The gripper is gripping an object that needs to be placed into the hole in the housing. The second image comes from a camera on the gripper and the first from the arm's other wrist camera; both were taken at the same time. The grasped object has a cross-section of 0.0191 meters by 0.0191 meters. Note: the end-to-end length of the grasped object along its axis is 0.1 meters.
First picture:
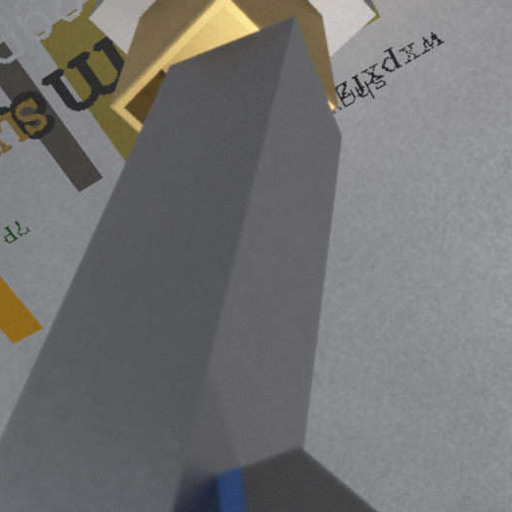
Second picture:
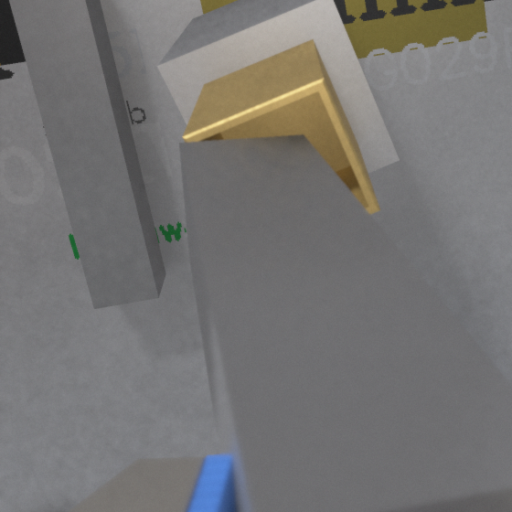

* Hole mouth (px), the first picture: (222, 107)
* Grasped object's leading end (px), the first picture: (256, 101)
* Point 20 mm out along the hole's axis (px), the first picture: (218, 161)
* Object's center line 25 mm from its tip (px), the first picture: (232, 188)
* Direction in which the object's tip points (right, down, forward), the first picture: [0.22, -0.64, 0.74]
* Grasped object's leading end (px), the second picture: (246, 197)
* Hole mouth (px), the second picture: (284, 175)
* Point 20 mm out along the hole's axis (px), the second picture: (285, 213)
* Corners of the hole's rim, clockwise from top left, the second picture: (195, 142), (318, 91), (369, 206), (252, 255)
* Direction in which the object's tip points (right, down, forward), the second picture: [-0.29, -0.29, 0.91]
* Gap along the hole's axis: 7.2 mm
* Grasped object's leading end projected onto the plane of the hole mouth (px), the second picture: (247, 184)
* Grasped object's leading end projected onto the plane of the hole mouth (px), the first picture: (256, 83)
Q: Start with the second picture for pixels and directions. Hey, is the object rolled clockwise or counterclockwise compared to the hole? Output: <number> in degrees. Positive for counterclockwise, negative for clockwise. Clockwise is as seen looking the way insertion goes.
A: -21.2
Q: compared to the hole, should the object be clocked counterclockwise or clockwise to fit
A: counterclockwise
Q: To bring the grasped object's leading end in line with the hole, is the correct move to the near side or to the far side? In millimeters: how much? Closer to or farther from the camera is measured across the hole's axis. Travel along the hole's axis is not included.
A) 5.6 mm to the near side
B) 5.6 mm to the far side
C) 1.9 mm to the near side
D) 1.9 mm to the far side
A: C
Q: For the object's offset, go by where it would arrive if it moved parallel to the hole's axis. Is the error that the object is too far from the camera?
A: Yes
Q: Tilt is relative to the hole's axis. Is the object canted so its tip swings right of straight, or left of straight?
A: Left
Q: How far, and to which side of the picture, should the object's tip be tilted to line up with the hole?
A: 7.8° to the right
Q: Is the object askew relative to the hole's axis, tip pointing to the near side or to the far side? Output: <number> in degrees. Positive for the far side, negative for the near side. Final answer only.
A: 2.4
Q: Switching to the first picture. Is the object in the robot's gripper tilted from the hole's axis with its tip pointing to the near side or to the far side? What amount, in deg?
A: 4.9 degrees to the near side
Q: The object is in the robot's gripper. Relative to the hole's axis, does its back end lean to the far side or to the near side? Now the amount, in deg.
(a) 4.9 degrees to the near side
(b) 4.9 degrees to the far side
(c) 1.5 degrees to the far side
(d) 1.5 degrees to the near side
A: b
